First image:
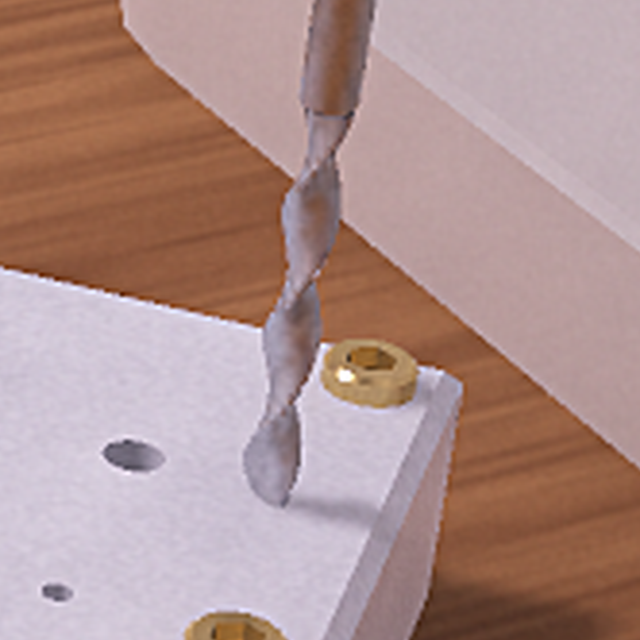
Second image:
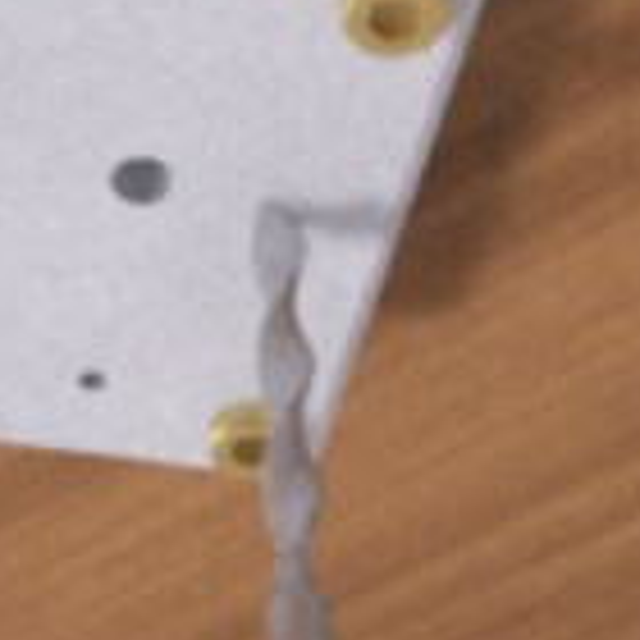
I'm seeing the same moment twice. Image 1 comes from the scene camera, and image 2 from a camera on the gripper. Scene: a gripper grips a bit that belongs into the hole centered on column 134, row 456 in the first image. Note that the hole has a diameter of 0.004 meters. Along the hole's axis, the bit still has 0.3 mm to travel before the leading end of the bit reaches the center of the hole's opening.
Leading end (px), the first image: [266, 491]
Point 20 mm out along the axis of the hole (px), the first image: [171, 177]
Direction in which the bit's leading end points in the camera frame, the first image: [-0.06, 0.86, 0.51]
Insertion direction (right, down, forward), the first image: [-0.07, 0.90, 0.43]
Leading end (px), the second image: [278, 215]
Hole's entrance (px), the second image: [141, 181]
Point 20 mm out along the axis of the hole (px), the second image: [139, 419]
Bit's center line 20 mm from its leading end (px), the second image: [291, 474]
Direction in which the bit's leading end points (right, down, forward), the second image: [-0.04, -0.78, 0.63]
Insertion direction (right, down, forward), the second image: [-0.03, -0.72, 0.70]
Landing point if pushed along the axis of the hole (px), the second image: [278, 212]
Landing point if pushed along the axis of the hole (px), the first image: [265, 495]

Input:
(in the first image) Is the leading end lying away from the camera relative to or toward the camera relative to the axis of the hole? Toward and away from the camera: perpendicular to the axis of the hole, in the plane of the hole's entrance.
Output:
Toward

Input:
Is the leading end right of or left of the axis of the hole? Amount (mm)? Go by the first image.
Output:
9 mm right

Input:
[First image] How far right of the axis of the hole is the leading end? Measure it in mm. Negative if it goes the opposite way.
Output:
9

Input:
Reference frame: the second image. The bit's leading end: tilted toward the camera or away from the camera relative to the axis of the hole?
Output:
Toward
